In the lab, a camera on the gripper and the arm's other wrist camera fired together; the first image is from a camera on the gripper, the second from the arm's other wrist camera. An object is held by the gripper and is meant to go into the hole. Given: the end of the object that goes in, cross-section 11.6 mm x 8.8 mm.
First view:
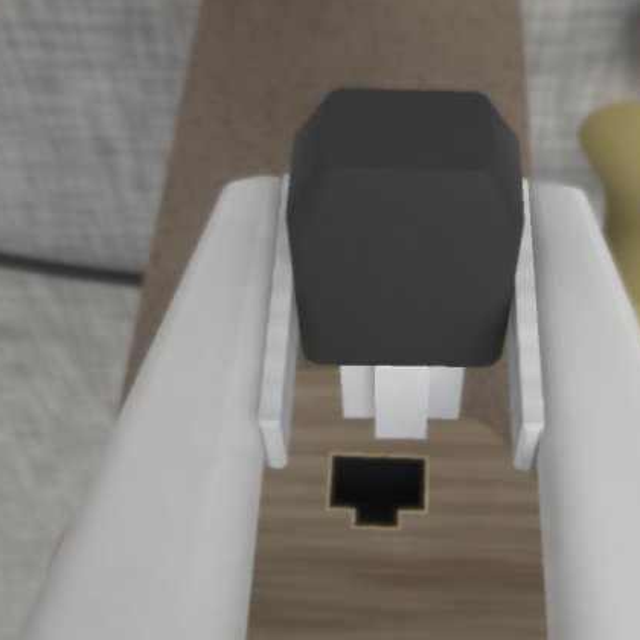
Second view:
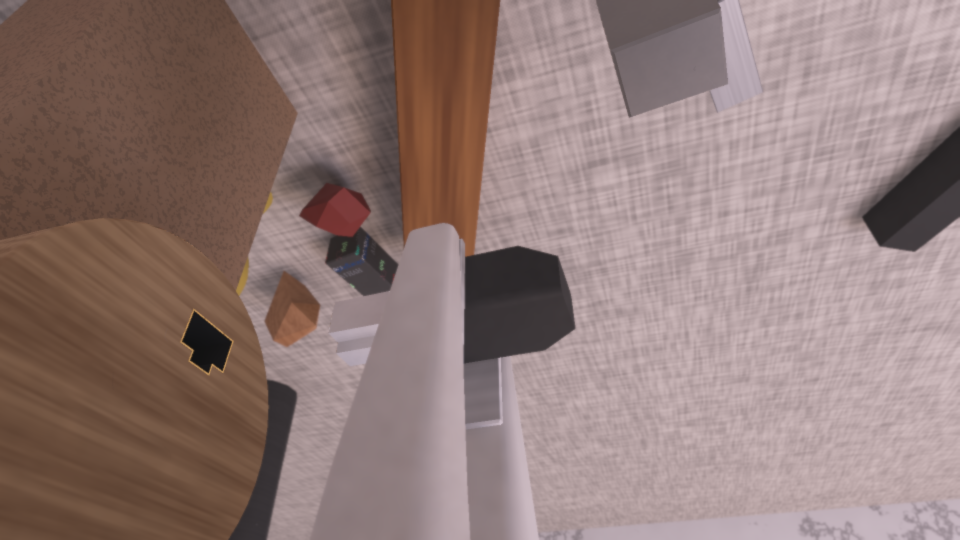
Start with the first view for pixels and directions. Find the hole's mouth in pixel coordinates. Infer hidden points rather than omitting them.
(378, 482)

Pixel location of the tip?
(401, 389)

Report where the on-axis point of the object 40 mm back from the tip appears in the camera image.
(407, 140)

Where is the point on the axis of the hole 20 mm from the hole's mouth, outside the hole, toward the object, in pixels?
(383, 410)

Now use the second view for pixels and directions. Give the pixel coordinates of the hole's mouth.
(208, 341)

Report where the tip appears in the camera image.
(346, 333)

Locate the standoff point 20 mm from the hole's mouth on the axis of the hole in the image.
(297, 326)

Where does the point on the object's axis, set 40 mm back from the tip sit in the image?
(558, 294)

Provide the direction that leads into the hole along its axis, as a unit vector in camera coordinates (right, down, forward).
[-0.96, 0.17, 0.22]

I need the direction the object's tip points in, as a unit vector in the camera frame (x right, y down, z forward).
[-0.95, 0.19, 0.24]

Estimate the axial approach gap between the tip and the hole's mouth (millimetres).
29.7 mm

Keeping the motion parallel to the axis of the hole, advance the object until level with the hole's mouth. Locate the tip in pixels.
(210, 356)

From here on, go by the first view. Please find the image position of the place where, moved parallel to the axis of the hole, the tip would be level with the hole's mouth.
(390, 501)

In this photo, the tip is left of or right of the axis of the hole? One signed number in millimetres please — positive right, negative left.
1.8

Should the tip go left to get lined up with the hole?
yes

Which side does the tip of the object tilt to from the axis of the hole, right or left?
right

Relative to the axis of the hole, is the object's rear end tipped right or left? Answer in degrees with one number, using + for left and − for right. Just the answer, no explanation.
2

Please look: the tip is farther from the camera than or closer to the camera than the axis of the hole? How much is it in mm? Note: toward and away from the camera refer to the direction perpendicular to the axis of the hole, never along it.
closer, 2.3 mm
